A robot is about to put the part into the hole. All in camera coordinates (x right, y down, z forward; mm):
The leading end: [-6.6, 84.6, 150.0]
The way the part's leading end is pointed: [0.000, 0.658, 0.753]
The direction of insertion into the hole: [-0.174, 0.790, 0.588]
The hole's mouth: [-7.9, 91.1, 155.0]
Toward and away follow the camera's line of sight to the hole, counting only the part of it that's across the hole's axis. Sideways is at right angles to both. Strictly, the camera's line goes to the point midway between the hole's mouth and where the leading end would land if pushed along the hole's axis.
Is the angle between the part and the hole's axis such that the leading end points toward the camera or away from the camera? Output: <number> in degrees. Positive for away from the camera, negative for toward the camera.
15
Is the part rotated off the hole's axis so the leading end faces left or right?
Right
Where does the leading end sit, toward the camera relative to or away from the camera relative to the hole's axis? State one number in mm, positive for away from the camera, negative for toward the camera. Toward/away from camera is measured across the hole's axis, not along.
-0.1
